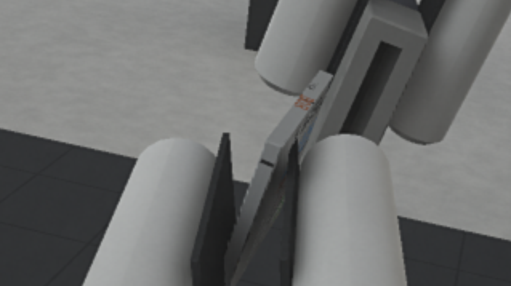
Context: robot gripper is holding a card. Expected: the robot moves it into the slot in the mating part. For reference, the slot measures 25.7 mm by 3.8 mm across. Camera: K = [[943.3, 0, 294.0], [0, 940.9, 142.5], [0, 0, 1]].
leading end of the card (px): (299, 142)
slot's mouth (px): (359, 113)
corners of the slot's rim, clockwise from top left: (380, 40), (402, 48), (340, 182), (319, 174)
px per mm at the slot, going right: 6.1
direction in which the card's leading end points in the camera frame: [0.22, -0.33, 0.92]
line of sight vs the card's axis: 23.0°
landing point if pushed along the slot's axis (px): (301, 109)
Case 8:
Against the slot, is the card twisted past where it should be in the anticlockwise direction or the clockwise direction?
anticlockwise
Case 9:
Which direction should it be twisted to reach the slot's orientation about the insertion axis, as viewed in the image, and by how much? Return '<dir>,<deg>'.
clockwise,2.2
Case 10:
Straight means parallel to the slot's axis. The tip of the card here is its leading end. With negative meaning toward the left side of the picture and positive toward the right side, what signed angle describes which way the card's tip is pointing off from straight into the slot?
+10.9°
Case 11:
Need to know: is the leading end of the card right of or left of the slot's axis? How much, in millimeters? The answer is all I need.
9.5 mm left
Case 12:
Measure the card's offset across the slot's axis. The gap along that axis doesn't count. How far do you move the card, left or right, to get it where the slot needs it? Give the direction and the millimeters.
9.5 mm right
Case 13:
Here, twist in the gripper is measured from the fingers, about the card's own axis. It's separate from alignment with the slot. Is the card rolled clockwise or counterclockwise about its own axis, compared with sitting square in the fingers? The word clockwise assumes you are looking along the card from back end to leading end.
clockwise
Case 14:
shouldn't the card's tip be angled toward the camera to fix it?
yes
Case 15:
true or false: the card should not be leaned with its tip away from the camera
true
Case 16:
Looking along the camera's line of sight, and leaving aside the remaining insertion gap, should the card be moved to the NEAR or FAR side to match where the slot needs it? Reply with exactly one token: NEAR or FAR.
FAR
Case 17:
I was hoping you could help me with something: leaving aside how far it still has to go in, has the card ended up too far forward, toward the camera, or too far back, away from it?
forward
